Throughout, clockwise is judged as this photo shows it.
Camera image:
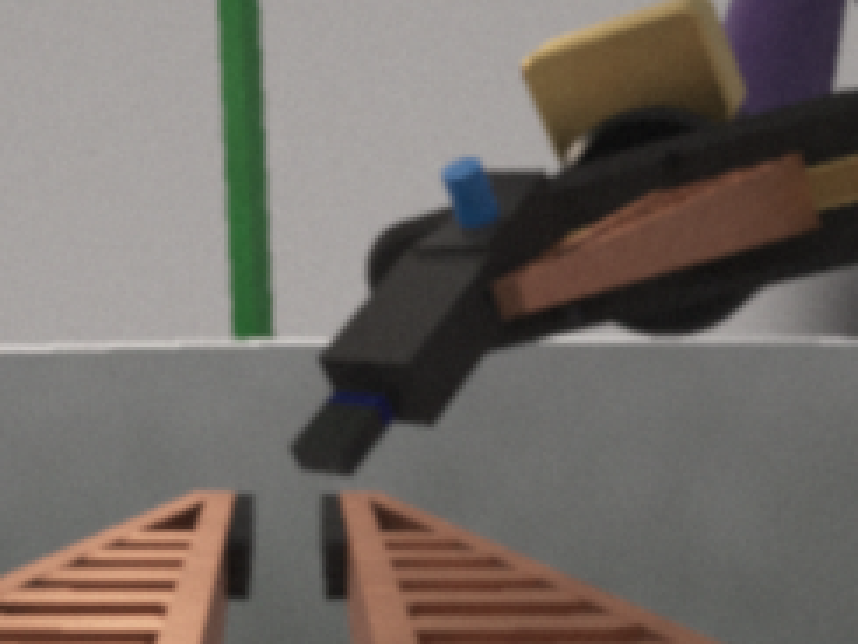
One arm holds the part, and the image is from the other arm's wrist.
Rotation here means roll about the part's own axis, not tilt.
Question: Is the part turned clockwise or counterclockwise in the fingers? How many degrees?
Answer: clockwise, 9°
